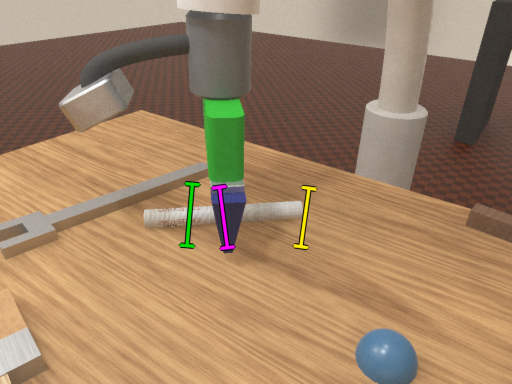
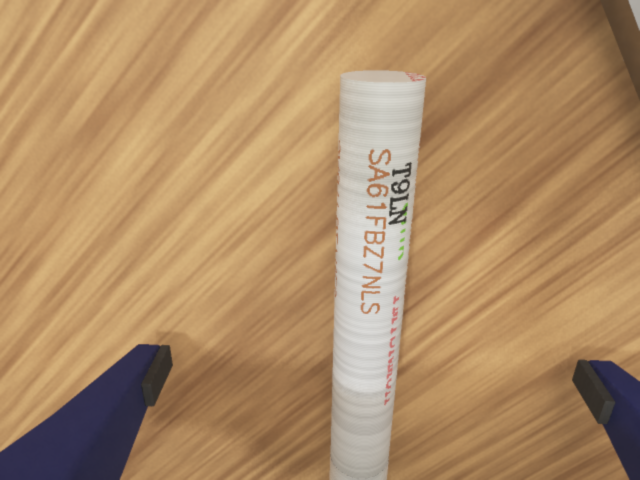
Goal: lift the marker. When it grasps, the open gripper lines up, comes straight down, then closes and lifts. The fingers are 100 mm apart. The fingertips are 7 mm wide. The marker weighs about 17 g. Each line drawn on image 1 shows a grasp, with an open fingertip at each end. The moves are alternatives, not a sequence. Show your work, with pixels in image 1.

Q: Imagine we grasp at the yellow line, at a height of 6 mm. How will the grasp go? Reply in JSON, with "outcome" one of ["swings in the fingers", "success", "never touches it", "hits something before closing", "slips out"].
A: Open fingertips: (300, 246) and (309, 188)
Way in: clear.
The fingers overlap it by 9 mm from their tips.
They meet a corner or a slope.
That's too steep for friction to hold.
Answer: {"outcome": "slips out"}

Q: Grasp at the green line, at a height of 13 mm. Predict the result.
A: Open fingertips: (192, 184) and (187, 245)
Way in: clear.
The fingers overlap it by 3 mm from their tips.
They meet a corner or a slope.
That's too steep for friction to hold.
Answer: It slips out of the fingers as they lift.
